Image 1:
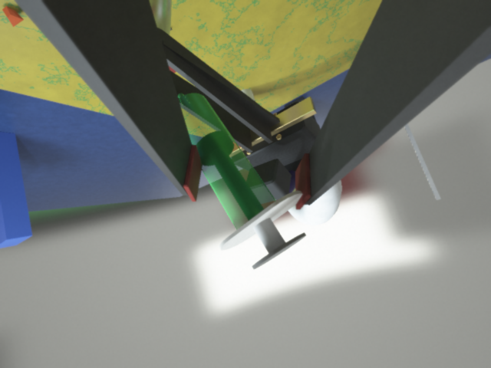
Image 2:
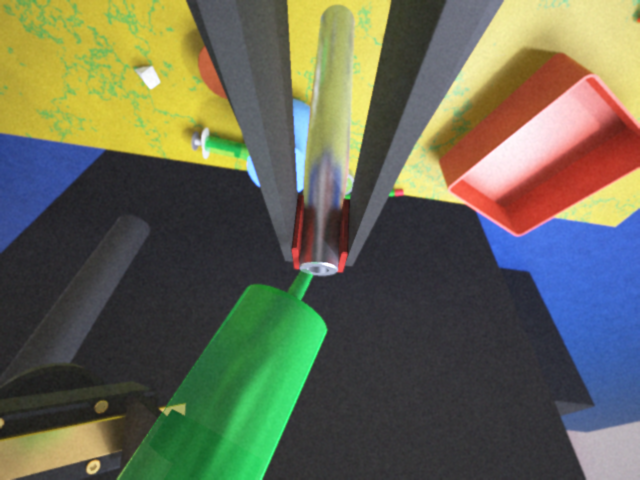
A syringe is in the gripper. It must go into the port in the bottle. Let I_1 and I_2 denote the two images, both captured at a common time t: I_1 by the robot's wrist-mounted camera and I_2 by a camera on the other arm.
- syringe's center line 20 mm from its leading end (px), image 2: [271, 337]

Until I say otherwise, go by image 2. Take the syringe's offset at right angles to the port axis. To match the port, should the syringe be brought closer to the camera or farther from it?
Farther
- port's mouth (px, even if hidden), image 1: [151, 73]

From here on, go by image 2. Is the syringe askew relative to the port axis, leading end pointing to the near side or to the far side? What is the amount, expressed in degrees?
15° to the far side
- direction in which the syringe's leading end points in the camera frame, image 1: [-0.51, -0.78, 0.36]
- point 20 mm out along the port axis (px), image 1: [149, 100]
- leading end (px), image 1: [180, 95]
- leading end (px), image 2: [306, 272]
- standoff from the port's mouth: 0.66 cm
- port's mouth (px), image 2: [318, 269]

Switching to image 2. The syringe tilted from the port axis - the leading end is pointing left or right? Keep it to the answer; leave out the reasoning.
right
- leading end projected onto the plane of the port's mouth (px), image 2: [309, 250]
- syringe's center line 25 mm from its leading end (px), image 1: [198, 124]
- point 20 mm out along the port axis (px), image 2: [313, 330]
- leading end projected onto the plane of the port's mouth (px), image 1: [180, 87]

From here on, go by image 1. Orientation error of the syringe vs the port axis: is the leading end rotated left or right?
left

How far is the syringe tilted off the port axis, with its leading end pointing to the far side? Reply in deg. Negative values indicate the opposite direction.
10

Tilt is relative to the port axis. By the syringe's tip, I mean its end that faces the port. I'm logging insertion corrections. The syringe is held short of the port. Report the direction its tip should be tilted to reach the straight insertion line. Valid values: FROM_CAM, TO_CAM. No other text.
TO_CAM
